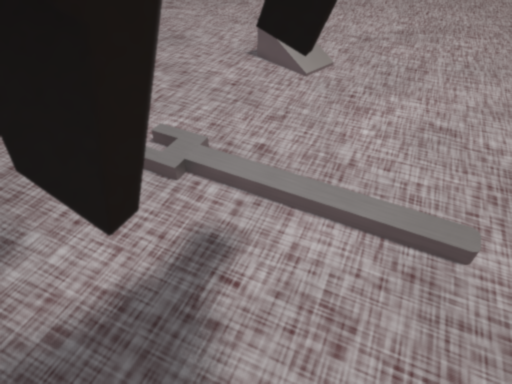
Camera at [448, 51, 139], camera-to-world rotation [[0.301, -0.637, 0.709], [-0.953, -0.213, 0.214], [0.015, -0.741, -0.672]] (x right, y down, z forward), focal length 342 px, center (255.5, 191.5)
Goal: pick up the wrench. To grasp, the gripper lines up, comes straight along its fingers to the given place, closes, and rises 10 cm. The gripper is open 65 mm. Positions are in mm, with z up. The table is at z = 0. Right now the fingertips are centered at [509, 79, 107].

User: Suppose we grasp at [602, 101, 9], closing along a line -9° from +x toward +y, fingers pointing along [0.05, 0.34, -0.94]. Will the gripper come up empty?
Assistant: No
